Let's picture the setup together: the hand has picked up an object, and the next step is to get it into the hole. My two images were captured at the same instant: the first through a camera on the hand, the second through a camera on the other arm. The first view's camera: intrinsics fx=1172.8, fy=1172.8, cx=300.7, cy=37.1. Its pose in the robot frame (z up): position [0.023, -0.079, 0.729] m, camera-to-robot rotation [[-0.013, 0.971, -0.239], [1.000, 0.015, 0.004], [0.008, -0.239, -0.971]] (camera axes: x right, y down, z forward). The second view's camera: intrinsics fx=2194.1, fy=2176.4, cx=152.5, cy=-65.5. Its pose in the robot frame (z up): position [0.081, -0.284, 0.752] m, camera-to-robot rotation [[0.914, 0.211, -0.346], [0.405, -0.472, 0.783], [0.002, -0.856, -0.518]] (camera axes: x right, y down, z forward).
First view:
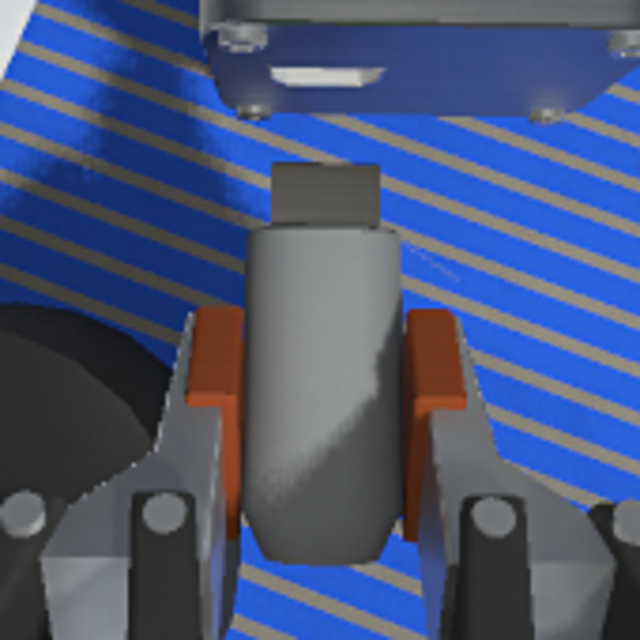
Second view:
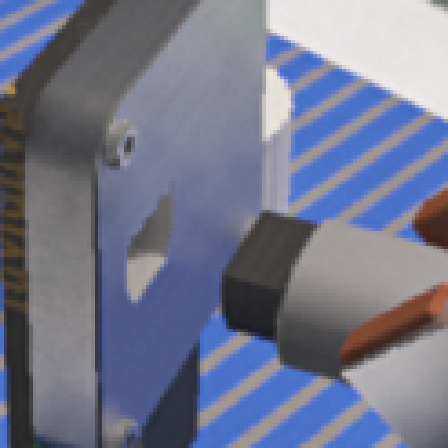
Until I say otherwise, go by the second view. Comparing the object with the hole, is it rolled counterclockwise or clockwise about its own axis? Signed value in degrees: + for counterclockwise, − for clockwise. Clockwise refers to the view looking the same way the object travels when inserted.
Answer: 0
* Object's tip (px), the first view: [324, 168]
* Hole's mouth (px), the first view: [325, 76]
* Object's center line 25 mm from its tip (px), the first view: [322, 352]
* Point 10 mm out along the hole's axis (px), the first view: [324, 146]
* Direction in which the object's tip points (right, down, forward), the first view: [0.01, -0.97, 0.24]
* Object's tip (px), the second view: [241, 273]
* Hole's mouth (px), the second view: [150, 247]
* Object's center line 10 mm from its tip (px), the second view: [312, 293]
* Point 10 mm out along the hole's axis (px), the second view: [220, 266]
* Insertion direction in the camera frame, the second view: [-0.91, -0.21, 0.35]
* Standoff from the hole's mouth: 13.0 mm
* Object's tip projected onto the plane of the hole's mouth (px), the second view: [150, 247]
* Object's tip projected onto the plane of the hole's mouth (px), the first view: [325, 77]
